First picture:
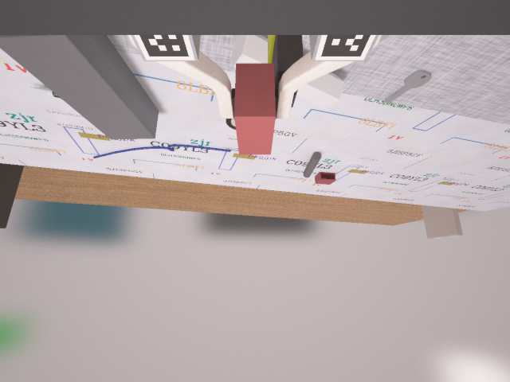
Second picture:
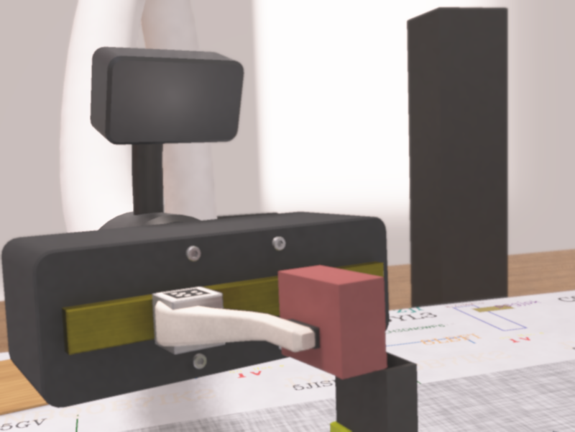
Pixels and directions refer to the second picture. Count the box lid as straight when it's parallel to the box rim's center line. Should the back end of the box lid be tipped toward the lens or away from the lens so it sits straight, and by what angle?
Toward the lens, 2°

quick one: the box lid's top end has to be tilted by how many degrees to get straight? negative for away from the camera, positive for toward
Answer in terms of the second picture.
+2°

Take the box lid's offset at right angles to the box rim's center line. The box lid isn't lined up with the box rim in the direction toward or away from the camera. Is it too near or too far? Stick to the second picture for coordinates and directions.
Too near

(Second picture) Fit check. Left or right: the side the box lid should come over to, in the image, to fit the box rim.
Right
